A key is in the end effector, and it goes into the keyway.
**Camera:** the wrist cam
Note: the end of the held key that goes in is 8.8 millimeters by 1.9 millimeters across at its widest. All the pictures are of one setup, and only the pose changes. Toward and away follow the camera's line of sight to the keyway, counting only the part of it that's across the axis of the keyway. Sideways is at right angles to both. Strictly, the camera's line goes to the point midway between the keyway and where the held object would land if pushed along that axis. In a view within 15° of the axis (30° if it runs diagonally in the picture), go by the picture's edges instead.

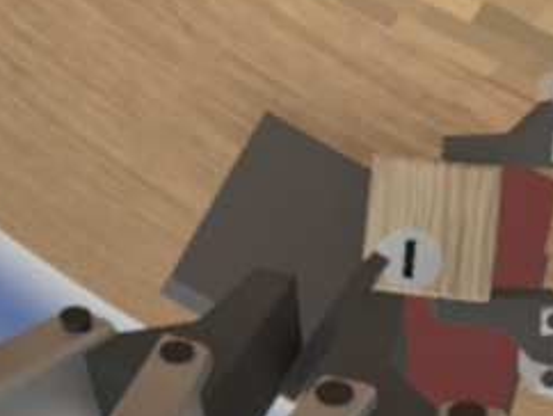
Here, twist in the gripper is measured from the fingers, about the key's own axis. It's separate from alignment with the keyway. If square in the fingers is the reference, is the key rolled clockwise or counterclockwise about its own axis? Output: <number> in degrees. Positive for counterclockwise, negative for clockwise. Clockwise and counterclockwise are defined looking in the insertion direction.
-25.1
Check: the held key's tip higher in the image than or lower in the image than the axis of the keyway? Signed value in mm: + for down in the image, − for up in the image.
0.5
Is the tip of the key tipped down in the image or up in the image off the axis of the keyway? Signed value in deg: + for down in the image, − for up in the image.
-5.0
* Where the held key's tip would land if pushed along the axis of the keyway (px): (396, 260)

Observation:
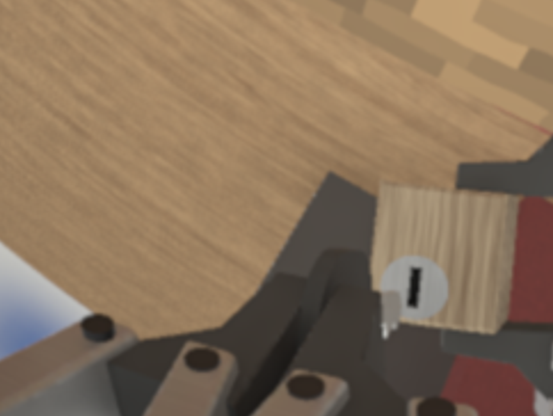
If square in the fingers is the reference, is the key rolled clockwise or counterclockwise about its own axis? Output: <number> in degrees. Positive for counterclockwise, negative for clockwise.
0.8
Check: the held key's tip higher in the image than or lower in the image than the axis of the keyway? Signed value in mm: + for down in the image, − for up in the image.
3.3
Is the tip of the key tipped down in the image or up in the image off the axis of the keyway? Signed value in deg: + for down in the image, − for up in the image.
1.3
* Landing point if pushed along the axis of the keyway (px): (416, 302)

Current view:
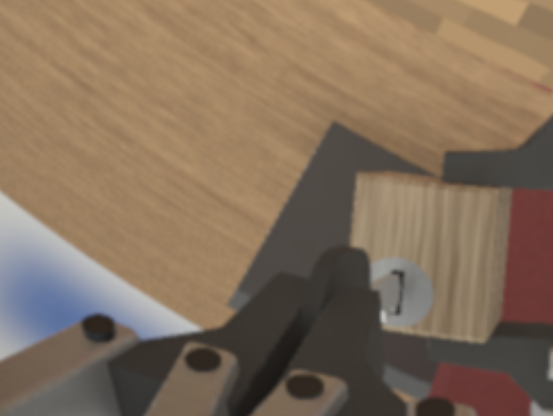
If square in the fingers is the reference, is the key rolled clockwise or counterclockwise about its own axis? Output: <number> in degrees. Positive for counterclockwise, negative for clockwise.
0.0
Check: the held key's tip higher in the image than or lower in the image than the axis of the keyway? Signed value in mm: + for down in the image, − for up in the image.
0.0
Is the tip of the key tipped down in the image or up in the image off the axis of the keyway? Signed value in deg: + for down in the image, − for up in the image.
0.0
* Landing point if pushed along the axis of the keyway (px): (396, 292)

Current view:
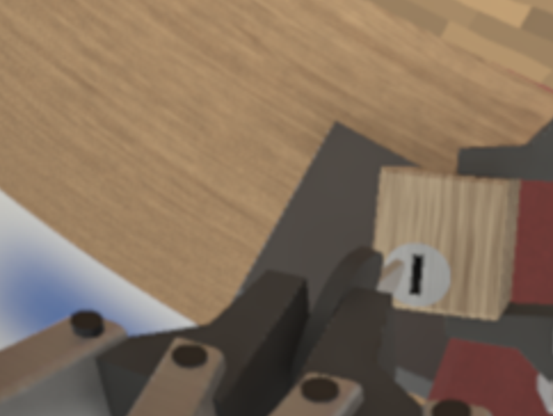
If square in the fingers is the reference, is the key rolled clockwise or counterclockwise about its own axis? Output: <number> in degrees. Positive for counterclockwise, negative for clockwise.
-14.0
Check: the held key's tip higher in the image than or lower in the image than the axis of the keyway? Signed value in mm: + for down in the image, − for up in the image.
-2.3
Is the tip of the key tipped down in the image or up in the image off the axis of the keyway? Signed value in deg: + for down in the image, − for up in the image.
-5.0
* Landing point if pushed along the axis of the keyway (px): (417, 265)

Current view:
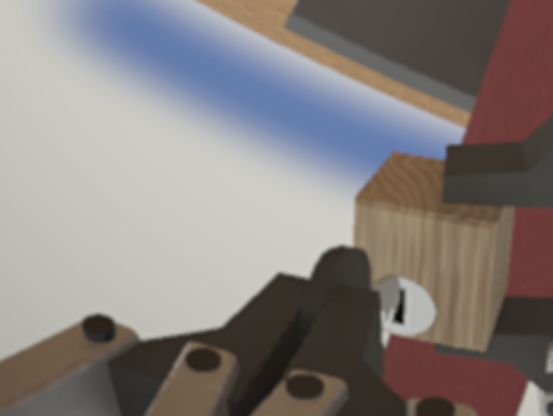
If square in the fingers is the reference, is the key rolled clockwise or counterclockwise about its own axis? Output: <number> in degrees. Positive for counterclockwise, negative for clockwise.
0.0
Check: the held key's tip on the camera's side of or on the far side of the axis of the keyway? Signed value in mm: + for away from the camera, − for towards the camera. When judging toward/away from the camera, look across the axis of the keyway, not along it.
-5.6
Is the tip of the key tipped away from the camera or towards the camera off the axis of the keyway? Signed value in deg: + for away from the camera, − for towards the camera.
21.4
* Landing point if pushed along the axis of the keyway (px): (401, 283)

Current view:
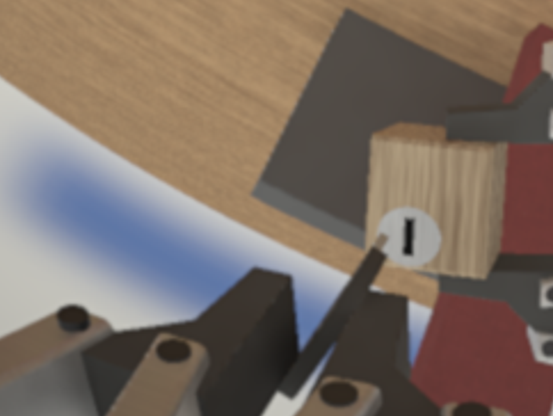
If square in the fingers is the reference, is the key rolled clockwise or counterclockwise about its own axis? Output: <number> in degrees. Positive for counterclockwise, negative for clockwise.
-27.7
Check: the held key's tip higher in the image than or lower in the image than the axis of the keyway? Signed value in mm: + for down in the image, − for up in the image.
-5.3
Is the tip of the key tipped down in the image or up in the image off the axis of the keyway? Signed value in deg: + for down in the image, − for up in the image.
-4.6
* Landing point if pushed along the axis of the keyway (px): (411, 215)

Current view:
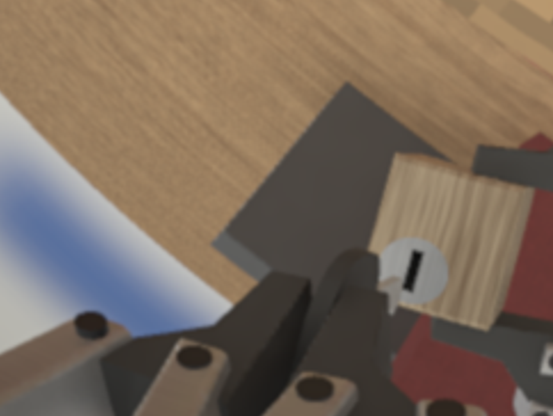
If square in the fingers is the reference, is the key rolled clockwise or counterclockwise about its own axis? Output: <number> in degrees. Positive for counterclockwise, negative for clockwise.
-9.6
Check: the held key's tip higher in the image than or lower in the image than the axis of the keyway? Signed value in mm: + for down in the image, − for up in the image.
3.8
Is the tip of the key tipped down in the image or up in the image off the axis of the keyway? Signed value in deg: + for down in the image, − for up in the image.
0.5
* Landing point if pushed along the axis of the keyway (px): (407, 287)

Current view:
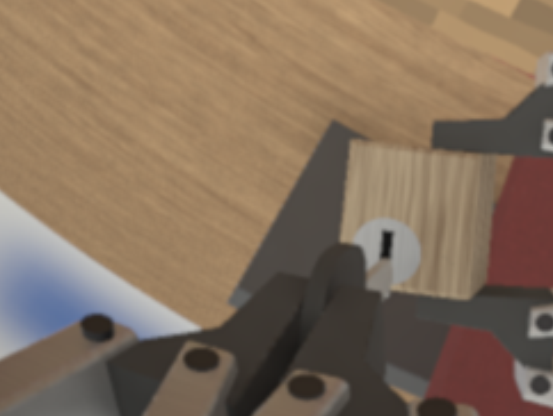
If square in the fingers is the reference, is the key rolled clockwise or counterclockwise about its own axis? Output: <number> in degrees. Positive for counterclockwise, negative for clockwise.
-0.1
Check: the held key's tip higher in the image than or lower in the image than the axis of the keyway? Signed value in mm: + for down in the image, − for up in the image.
3.9
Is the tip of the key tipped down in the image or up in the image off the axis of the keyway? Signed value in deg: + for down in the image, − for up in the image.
-4.7
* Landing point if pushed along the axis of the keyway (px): (400, 270)
